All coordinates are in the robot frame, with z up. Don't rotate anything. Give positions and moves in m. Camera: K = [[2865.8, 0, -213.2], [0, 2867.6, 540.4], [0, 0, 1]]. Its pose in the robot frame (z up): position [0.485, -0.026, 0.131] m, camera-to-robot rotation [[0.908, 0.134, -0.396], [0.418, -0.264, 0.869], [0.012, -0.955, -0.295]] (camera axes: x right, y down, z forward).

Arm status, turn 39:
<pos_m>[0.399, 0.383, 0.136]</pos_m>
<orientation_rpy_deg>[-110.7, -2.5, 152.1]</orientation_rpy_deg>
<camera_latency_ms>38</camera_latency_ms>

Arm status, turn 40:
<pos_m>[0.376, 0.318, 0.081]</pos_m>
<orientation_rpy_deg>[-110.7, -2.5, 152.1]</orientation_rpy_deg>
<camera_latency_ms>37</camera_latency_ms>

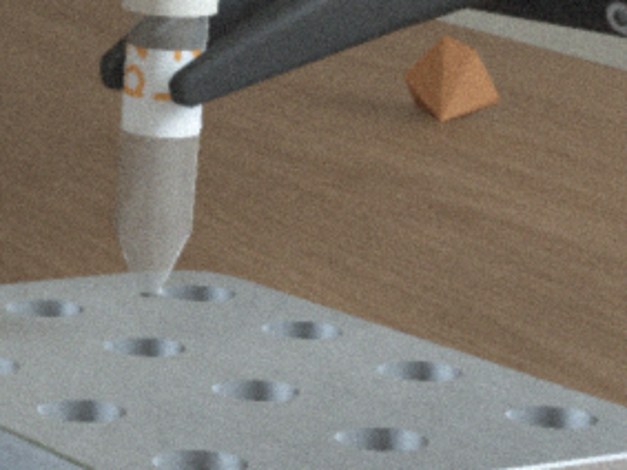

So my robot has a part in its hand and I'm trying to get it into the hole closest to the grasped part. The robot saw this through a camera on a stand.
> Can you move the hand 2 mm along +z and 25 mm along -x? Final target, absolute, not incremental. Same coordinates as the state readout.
[0.351, 0.318, 0.083]

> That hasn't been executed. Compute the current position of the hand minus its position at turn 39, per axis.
[-0.023, -0.065, -0.055]
